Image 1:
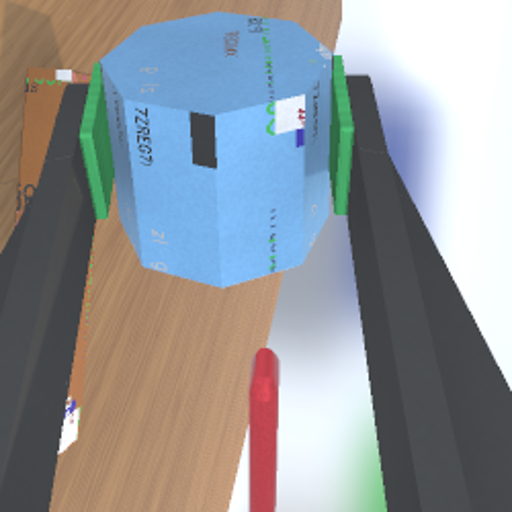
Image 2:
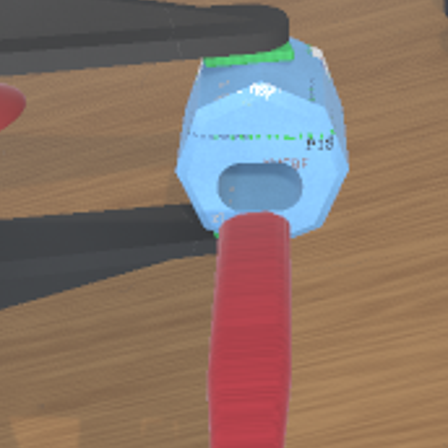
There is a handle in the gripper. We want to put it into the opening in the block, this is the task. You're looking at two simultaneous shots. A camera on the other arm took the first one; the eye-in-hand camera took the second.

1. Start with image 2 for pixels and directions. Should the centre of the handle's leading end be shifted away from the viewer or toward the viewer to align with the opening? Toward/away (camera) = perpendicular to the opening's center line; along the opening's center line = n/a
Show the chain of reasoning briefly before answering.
Image 2: leading end at (255, 220), opening at (259, 187)
Image 1: leading end at (264, 362), opening at (208, 229)
Let g be the gap along the axis, d the offset away from image 2's camera, and s the offset to the right in image 2
s ≈ -0.8 mm
In image 2 it looks 6.4 mm out along the axis: 0.44 g + 0.9 d = 6.4
In image 1 it looks 29.2 mm out along the axis: 0.79 g - 0.01 d - 0.61 s = 29.2
Solving: g = 36.2 mm, d = -10.6 mm
Final answer: Away
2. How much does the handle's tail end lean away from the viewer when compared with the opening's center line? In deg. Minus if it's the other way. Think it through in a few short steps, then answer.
Leading end at (255, 220)
50 mm back along its center line: (249, 369)
If it were straight, that would be at (250, 364)
The difference has a component of 4.7 px away from the viewer
At about 4.91 px/mm, that's 4.7 / 4.91 = 1.0 mm
Its tail end leans asin(1.0 / 50) = 1° that way, so its leading end points toward the viewer
Final answer: 1
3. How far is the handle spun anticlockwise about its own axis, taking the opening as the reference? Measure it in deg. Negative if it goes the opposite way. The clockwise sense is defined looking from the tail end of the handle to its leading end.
5
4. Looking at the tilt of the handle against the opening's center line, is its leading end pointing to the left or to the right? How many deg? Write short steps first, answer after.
Leading end at (255, 220)
50 mm back along its center line: (249, 369)
If it were straight, that would be at (250, 364)
The difference has a component of 0.1 px to the left
At about 5.91 px/mm, that's 0.1 / 5.91 = 0.0 mm
Its tail end leans asin(0.0 / 50) = 0° that way
Final answer: 0°
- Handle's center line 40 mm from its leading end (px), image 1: (263, 480)
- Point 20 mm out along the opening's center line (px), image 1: (213, 306)
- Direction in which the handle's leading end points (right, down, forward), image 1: [-0.03, -0.85, -0.52]
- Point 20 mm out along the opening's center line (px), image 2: (258, 229)
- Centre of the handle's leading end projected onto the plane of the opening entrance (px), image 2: (257, 143)
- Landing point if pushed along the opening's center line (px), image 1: (262, 229)
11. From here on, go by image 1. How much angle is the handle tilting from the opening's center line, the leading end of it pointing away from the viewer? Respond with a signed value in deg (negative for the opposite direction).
0
